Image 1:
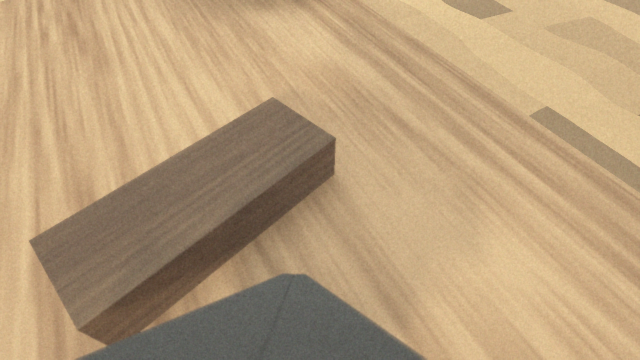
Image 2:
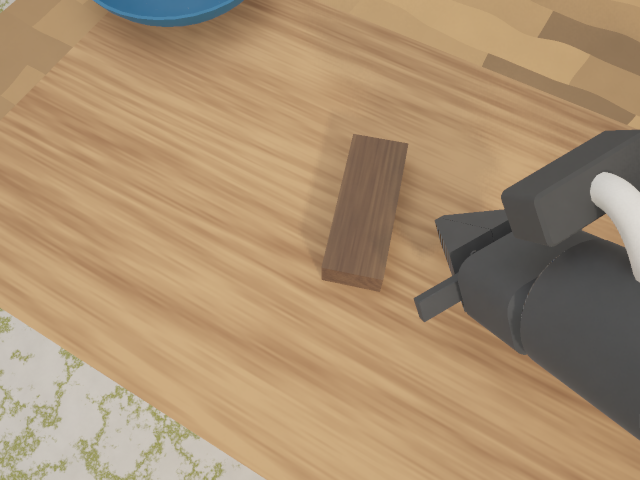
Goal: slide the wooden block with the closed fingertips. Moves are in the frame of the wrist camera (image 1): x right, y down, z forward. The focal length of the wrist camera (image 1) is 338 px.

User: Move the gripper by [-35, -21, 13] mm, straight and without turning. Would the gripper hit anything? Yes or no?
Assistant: Yes
